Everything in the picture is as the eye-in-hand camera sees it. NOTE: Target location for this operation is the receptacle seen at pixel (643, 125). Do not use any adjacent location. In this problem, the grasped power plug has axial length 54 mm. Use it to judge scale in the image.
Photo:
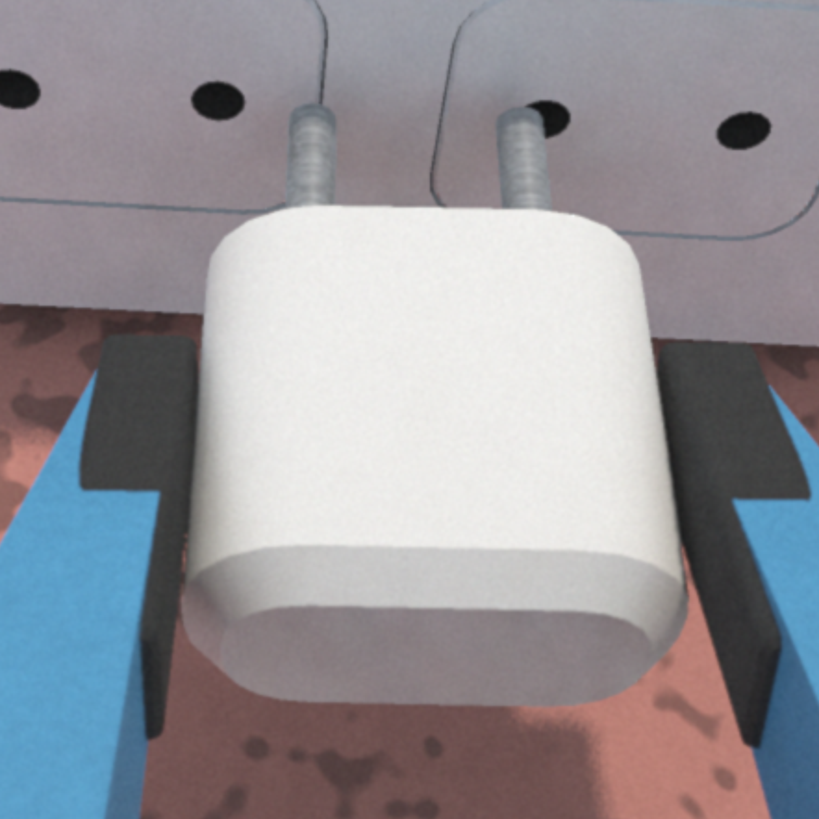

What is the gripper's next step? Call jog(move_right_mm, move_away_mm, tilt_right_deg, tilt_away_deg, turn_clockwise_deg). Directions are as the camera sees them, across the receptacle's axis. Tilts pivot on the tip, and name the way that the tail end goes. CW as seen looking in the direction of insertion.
jog(20.8, 6.2, 0, 0, 3)
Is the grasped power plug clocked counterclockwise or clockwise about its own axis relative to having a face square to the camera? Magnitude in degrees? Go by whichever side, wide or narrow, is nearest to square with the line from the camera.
5° clockwise
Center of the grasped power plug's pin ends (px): [415, 118]
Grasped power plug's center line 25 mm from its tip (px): [422, 331]
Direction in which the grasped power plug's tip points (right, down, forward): [0.02, -0.77, 0.63]
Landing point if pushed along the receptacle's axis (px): [415, 103]
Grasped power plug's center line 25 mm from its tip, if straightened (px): [422, 331]
